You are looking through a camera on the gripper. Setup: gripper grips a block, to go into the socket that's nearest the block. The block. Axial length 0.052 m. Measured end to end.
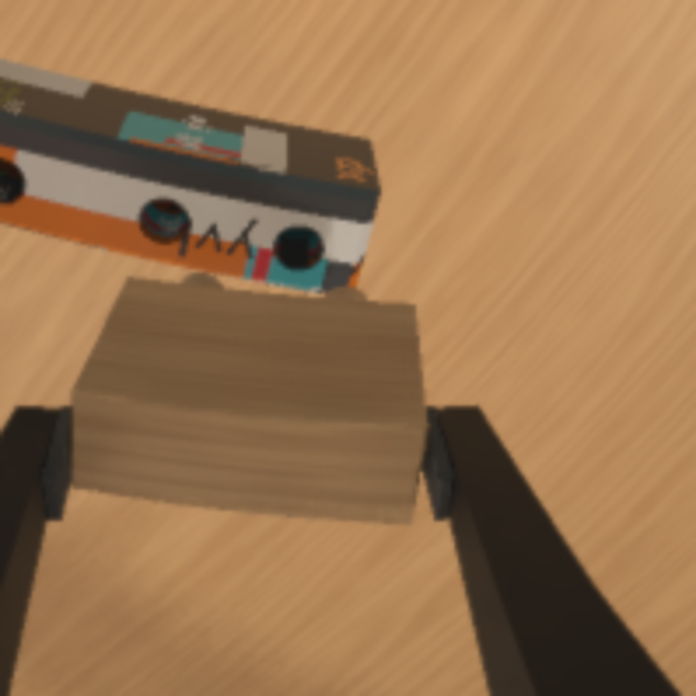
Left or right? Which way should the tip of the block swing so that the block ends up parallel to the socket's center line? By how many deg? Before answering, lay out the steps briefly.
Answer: Tip at (273, 299)
50 mm back along its center line: (245, 455)
If it were straight, that would be at (265, 463)
The difference has a component of 21.3 px left
At about 7.61 px/mm, that's 21.3 / 7.61 = 2.8 mm
Its back end leans asin(2.8 / 50) = 3° that way, so its tip points right
Final answer: 3° left
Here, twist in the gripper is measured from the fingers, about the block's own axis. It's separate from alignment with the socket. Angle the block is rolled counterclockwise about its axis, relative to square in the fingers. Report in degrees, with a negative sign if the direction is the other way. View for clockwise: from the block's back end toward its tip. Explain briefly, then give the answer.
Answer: Across its tip, its midline runs from (178, 289) to (368, 307)
Square in the fingers, that would run from (178, 295) to (369, 301)
So it's rolled about 4° clockwise
Final answer: -4
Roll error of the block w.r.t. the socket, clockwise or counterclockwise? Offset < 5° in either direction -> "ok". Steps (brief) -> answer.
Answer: Across its tip, its midline runs from (178, 289) to (368, 307)
Matched to the socket, that would run from (180, 278) to (366, 317)
So it's rolled about 8° counterclockwise
Final answer: counterclockwise
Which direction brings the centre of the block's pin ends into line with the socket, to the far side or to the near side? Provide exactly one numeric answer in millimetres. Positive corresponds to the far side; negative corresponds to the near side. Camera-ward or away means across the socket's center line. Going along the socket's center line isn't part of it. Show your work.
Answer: Tip at (273, 299), socket at (231, 235)
Gap along the axis ≈ 11.9 mm
Pushed straight in, it lands at (274, 270)
Its miss has a component of 31.5 px to the far side
Scale that way ≈ 4.82 px/mm
Offset = 31.5 / 4.82 = 6.5 mm
Final answer: -6.5
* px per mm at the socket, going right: 5.6
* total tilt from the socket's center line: 3°
